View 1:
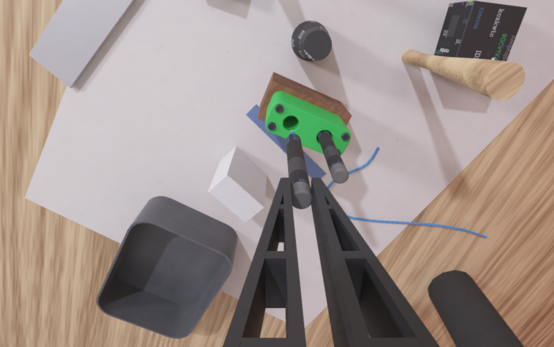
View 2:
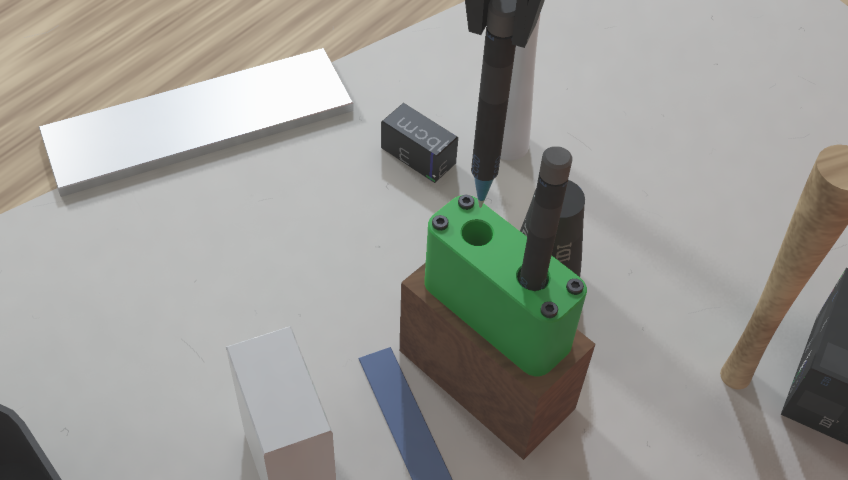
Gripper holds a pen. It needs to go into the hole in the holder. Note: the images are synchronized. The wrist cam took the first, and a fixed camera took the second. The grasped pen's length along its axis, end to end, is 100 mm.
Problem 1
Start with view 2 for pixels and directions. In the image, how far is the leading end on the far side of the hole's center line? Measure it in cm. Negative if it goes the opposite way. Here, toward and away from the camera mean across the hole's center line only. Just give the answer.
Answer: -0.04

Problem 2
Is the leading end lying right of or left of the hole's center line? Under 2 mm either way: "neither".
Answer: neither

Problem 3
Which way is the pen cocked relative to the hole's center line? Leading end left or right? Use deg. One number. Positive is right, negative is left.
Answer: 0.0
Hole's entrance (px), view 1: (291, 123)
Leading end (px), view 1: (291, 131)
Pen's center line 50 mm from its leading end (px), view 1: (295, 157)
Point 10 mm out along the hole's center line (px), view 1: (291, 127)
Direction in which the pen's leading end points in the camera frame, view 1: [0.00, -0.43, 0.90]
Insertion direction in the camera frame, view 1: [0.00, -0.43, 0.91]
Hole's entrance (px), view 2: (477, 232)
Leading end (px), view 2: (480, 206)
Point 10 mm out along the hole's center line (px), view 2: (479, 217)
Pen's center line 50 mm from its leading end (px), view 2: (491, 116)
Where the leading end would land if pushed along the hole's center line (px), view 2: (477, 233)
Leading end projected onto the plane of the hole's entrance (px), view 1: (291, 124)
